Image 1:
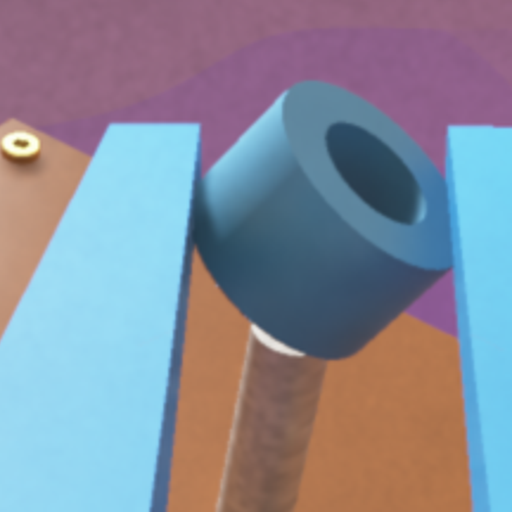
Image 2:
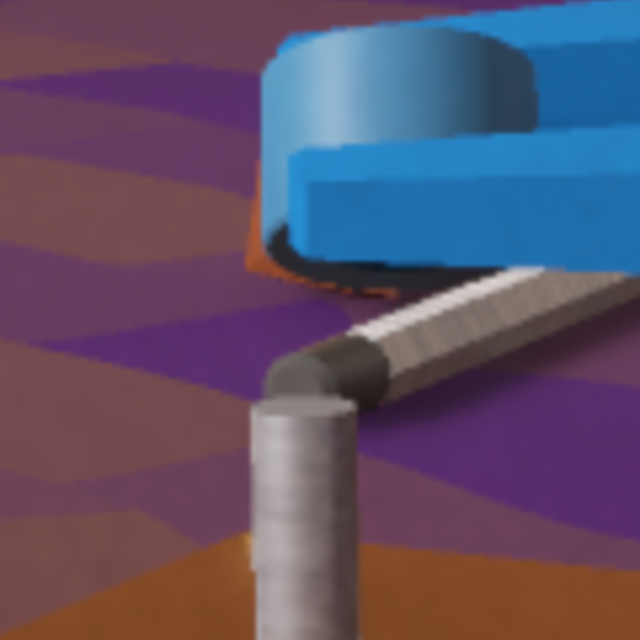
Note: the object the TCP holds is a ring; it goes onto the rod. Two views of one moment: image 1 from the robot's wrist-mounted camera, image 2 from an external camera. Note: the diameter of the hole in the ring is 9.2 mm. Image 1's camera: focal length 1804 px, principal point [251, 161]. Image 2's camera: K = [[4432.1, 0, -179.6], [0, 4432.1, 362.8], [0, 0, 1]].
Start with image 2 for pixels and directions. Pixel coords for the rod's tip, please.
[303, 406]

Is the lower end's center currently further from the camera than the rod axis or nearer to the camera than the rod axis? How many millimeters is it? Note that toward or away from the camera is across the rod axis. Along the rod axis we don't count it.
2 mm nearer

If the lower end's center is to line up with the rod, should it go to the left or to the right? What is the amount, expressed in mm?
6 mm left

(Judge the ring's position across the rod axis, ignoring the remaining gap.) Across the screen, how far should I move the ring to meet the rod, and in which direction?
6 mm to the left

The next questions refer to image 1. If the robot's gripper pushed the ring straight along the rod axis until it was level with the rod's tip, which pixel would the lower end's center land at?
[257, 374]

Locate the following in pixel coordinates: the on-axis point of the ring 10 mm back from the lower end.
[367, 180]

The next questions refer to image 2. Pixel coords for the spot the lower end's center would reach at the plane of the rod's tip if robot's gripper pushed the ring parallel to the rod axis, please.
[405, 412]

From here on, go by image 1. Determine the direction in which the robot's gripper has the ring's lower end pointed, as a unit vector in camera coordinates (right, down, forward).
[-0.62, 0.63, 0.47]

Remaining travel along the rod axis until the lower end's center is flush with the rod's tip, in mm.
10 mm

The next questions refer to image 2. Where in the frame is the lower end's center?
[401, 245]

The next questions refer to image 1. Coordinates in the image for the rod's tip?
[292, 327]

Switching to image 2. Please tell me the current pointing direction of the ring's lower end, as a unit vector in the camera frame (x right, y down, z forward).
[-0.02, 0.95, -0.33]

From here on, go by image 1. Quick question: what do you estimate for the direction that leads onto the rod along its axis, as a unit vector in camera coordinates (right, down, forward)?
[-0.15, 0.82, 0.56]

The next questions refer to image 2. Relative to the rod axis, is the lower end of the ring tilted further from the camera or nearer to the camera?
Nearer

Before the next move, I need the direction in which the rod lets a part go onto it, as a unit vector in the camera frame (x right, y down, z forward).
[0.04, 0.98, 0.18]

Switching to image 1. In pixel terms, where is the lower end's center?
[278, 266]

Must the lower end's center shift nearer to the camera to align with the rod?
No
